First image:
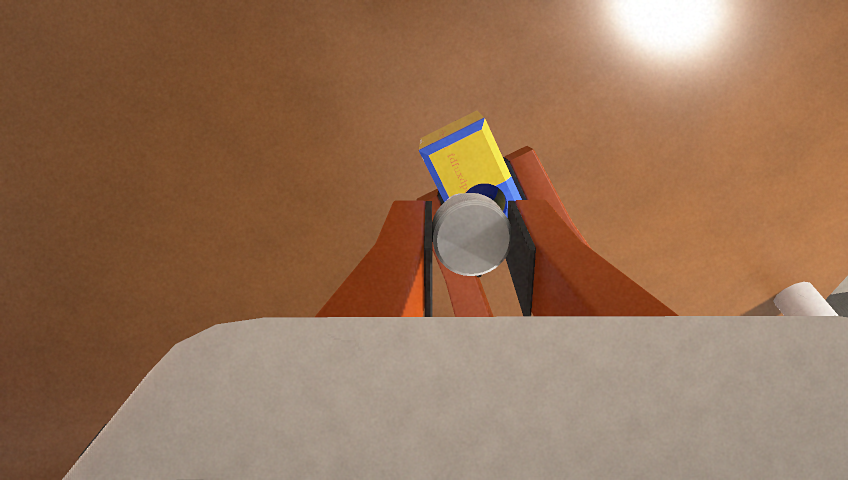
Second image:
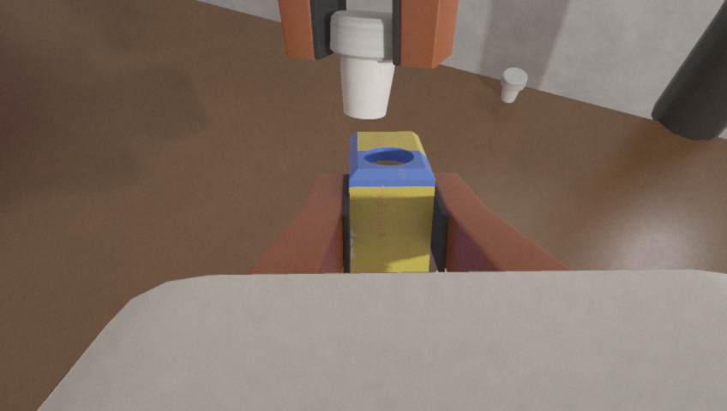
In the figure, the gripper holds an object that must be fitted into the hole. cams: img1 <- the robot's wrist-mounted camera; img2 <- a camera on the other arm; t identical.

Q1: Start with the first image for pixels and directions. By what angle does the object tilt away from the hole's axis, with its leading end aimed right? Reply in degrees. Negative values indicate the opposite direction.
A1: -4
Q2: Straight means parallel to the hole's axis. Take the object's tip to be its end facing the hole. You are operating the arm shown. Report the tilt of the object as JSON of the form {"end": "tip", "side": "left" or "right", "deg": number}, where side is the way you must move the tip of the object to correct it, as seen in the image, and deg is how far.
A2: {"end": "tip", "side": "right", "deg": 4}
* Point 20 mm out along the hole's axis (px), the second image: (390, 86)
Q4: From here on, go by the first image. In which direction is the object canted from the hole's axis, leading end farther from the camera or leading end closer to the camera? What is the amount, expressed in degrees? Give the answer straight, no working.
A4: Closer, 1 deg
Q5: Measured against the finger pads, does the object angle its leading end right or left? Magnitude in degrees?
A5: Left, 4 deg
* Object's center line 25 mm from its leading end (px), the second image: (370, 20)
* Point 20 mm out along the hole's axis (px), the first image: (490, 223)
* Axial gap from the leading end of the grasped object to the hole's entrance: 1.17 cm
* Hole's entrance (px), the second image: (388, 155)
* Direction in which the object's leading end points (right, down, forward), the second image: [-0.06, 0.88, 0.47]
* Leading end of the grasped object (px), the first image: (461, 212)
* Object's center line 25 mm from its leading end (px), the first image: (472, 238)
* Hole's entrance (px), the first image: (484, 205)
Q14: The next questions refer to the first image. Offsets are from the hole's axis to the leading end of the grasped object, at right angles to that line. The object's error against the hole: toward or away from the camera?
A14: Toward
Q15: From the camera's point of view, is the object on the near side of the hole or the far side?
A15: The near side.
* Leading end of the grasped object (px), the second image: (364, 112)
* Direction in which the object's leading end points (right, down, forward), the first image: [-0.05, -0.31, 0.95]
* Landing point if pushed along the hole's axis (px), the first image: (459, 203)
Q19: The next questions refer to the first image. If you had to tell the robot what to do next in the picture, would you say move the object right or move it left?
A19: I'd say move it right.
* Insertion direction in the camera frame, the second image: [0.00, 0.90, 0.44]
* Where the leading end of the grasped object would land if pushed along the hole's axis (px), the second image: (364, 150)
